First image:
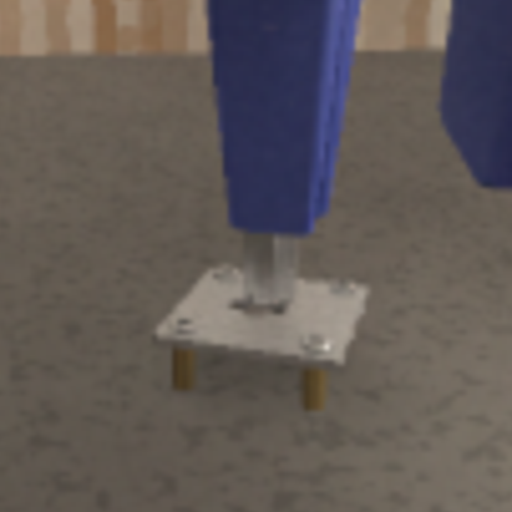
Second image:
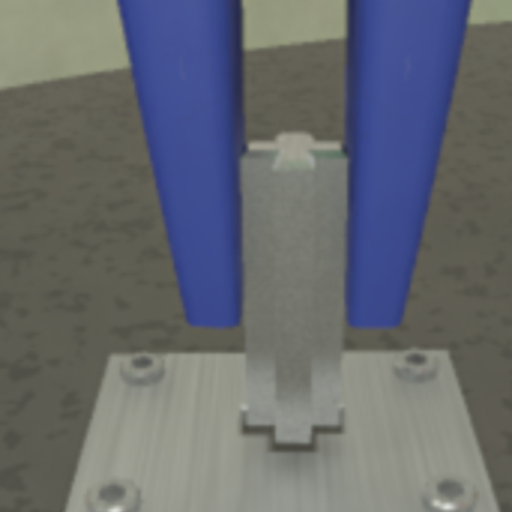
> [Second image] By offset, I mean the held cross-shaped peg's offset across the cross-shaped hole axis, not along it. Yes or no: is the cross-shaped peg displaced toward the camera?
Yes

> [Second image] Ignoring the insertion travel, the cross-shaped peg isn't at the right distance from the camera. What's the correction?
Move it farther from the camera.

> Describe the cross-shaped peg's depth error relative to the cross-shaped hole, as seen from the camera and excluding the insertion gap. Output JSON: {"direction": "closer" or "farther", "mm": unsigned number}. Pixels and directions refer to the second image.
{"direction": "closer", "mm": 3}
